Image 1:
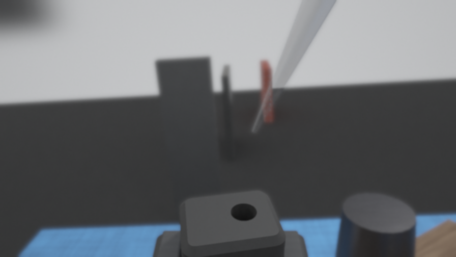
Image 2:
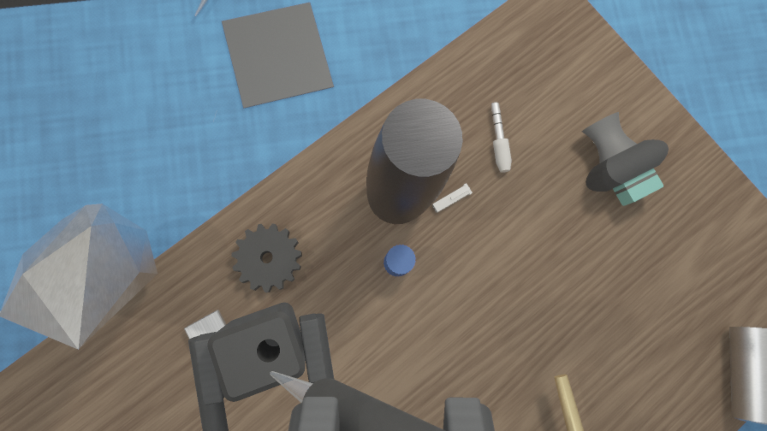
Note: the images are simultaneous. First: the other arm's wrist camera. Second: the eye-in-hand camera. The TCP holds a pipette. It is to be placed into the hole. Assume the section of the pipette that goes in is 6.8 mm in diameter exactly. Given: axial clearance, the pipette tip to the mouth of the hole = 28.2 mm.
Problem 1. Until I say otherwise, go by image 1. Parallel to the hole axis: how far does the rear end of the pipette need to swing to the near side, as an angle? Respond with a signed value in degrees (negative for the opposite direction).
-3.8
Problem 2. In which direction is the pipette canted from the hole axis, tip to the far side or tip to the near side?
Far side
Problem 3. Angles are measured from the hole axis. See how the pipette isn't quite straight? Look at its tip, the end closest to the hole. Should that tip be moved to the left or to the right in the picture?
Right
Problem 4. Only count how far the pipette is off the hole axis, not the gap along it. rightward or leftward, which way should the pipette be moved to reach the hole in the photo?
leftward
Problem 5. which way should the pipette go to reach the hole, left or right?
left
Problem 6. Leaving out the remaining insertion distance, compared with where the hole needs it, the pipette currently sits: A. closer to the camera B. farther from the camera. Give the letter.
A
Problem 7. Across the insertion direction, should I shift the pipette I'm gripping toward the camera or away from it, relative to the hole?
I should shift it away from the camera.
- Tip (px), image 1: (254, 131)
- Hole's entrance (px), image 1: (243, 211)
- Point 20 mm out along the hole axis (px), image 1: (243, 154)
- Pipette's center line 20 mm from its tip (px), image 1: (288, 61)
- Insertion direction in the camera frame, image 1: [0.02, 0.90, 0.43]
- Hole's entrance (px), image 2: (268, 350)
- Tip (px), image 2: (272, 373)
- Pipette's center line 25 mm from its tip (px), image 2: (304, 391)
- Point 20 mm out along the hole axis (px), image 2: (264, 360)
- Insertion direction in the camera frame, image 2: [-0.14, 0.10, 0.99]
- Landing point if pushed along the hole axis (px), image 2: (276, 357)
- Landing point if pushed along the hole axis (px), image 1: (252, 218)
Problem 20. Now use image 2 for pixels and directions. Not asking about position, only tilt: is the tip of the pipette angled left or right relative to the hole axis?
Left
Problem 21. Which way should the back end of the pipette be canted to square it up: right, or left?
It should be canted left.
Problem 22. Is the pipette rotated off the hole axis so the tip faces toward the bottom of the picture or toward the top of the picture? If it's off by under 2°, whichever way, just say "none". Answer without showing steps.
none
